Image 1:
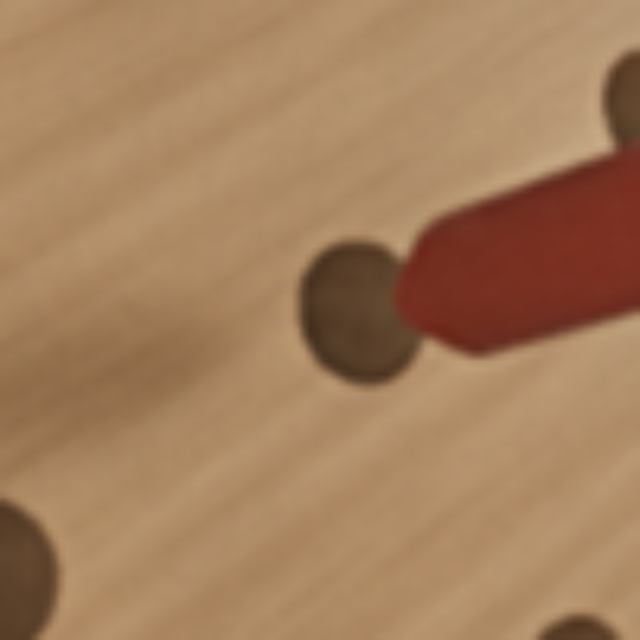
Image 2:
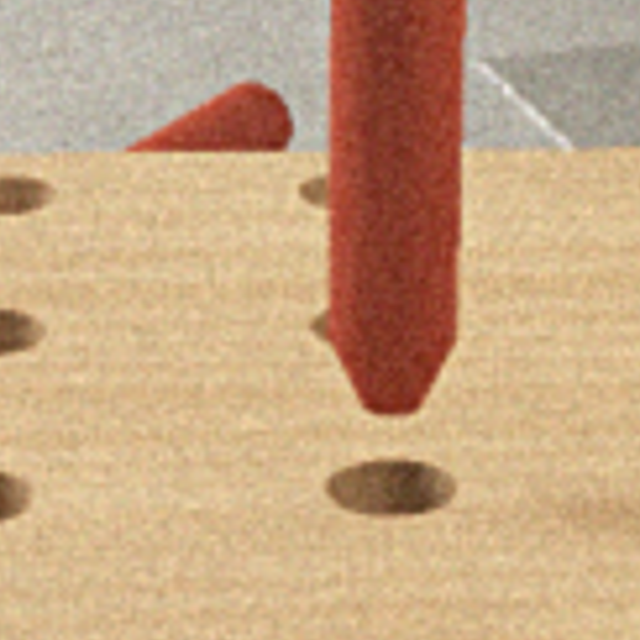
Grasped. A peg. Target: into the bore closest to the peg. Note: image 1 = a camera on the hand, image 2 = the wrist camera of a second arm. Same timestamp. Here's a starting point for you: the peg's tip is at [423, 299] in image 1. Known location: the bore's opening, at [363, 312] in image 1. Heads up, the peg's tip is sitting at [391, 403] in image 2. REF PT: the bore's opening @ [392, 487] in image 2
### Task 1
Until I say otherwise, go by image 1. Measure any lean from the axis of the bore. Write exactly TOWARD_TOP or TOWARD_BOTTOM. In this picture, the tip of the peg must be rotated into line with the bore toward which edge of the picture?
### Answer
TOWARD_TOP
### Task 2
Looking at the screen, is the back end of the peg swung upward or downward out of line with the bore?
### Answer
upward
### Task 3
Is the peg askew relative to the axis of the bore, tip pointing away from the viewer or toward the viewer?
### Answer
away
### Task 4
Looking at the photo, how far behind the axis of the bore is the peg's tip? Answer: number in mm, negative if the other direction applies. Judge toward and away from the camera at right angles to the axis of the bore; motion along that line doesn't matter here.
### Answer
0
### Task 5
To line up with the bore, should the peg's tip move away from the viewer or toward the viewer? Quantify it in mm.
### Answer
0 mm
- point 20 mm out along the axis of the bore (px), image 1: [525, 278]
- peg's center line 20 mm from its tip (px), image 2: [395, 184]
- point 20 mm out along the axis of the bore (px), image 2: [392, 266]
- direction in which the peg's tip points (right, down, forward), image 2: [-0.07, 0.89, 0.46]
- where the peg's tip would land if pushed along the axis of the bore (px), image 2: [391, 488]
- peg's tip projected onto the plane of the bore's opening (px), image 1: [363, 311]
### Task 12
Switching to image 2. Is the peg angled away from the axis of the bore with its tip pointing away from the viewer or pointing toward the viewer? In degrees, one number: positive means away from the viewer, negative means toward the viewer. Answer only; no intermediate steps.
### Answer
4
